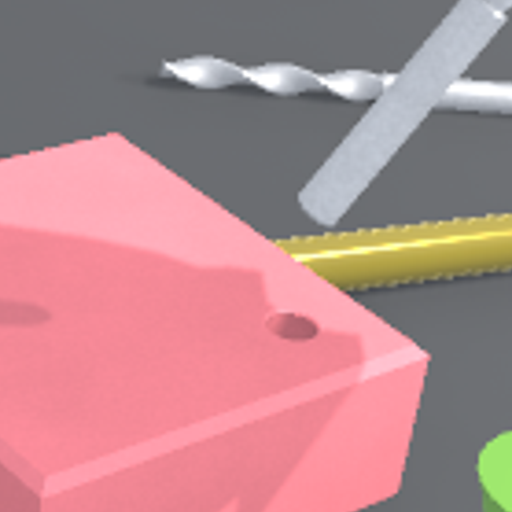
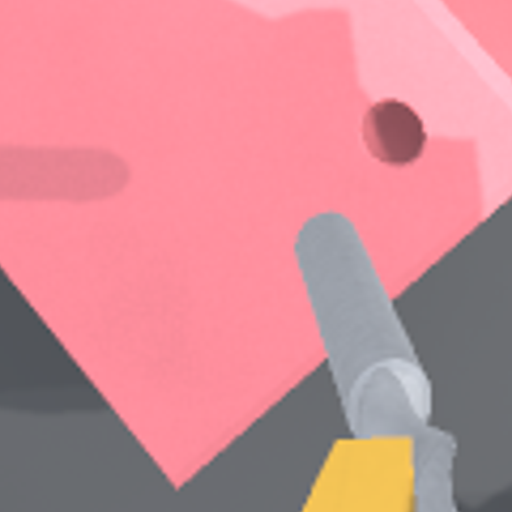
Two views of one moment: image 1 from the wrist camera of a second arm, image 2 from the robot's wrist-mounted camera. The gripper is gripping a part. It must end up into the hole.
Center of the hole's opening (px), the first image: (291, 324)
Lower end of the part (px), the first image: (313, 213)
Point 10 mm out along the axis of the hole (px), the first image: (302, 261)
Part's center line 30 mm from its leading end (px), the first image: (463, 34)
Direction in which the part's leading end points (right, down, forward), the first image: [-0.63, 0.69, 0.35]
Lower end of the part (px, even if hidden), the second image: (326, 242)
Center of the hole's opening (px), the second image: (391, 134)
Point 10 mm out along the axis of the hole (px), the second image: (358, 173)
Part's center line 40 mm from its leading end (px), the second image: (403, 441)
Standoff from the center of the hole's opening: 18.9 mm
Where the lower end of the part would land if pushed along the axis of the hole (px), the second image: (392, 160)
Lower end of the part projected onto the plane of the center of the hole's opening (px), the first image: (291, 335)
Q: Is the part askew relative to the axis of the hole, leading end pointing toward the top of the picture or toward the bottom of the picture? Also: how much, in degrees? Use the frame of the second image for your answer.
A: Down, 9 deg
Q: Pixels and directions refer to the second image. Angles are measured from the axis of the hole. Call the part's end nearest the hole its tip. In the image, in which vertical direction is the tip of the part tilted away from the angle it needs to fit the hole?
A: Down
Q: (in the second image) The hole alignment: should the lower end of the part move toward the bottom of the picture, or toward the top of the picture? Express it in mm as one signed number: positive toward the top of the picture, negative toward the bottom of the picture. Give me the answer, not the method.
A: 2.9
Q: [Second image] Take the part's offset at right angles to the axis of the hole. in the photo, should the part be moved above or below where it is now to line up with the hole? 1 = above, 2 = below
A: 1
